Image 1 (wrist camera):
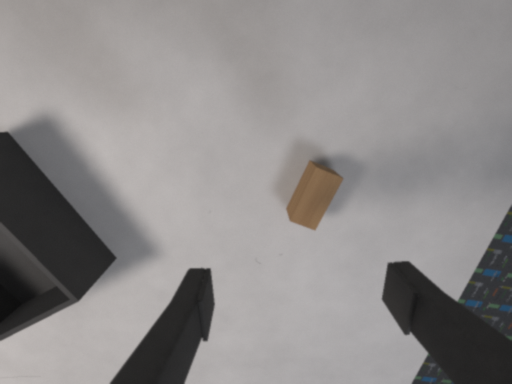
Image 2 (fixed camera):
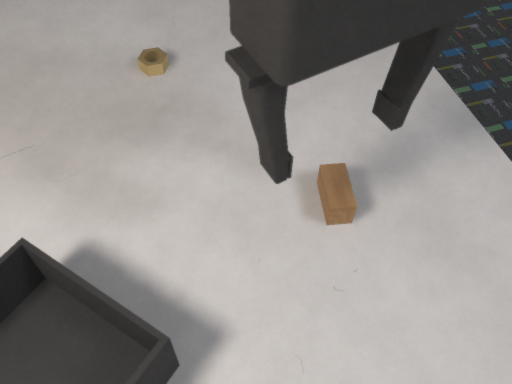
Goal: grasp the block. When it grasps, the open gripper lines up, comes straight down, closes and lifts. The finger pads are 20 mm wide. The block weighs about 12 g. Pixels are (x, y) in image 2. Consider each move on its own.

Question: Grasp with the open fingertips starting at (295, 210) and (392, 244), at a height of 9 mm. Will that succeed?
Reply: No

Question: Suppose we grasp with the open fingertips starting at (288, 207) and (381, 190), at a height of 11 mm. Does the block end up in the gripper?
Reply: Yes

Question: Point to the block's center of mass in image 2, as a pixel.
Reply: (335, 193)

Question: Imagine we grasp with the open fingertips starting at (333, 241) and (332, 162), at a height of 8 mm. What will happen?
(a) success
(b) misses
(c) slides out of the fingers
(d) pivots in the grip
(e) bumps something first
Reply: a

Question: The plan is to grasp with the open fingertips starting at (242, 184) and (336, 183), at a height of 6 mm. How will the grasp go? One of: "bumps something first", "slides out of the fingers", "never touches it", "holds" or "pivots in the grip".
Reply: bumps something first

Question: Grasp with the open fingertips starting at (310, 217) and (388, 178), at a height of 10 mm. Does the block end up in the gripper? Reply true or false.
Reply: true

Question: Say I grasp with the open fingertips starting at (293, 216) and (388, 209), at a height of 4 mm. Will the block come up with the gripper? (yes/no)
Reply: yes

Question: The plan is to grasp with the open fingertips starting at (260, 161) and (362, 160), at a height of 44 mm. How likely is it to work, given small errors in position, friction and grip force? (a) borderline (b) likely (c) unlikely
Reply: c

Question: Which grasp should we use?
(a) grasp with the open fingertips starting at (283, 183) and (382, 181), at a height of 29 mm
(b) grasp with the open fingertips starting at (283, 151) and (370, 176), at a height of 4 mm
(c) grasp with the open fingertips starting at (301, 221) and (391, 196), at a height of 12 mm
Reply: (c)

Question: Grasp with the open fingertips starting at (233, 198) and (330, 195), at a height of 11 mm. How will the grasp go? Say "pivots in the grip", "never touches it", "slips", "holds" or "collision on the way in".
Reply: collision on the way in
